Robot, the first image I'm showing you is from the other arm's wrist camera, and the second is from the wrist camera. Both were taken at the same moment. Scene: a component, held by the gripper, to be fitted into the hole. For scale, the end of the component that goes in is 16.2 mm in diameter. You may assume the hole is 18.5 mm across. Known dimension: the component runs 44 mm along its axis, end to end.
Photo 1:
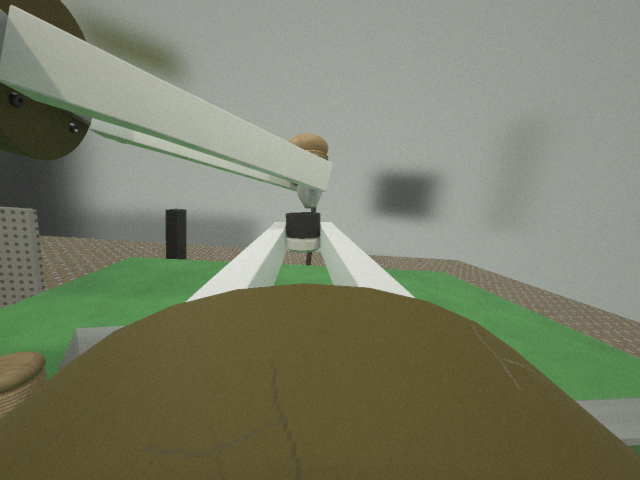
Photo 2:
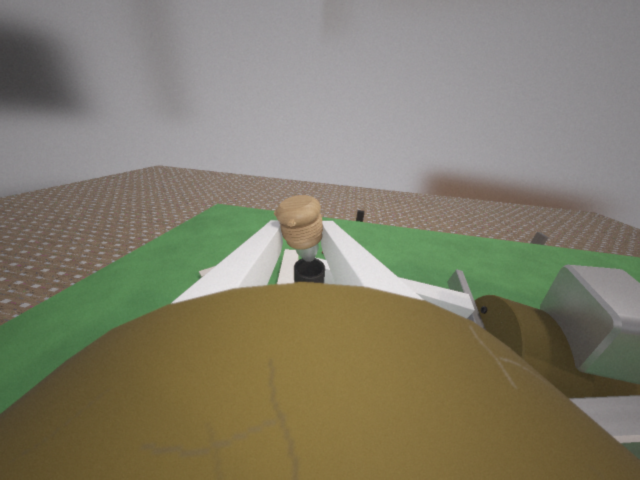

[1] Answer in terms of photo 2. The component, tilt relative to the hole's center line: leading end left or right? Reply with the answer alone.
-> right

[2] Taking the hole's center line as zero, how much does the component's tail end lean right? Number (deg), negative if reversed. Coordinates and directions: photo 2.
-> -12

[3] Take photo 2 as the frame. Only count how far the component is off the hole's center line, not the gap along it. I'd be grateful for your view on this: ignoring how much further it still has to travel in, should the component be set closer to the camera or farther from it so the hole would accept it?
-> closer
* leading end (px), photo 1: (310, 207)
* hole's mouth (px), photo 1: (303, 213)
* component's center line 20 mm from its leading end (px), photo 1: (308, 177)
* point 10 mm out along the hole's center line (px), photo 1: (302, 197)
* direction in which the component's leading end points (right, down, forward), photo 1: [0.06, 1.00, -0.03]
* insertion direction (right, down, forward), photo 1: [0.01, 0.98, 0.17]
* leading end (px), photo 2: (309, 258)
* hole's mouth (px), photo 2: (309, 266)
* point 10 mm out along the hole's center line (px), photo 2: (309, 255)
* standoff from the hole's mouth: 3.5 mm
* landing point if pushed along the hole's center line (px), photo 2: (309, 262)
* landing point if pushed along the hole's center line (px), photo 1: (310, 212)

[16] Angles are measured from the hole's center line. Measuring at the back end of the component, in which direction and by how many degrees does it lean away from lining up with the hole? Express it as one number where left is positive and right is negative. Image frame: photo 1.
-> +3°
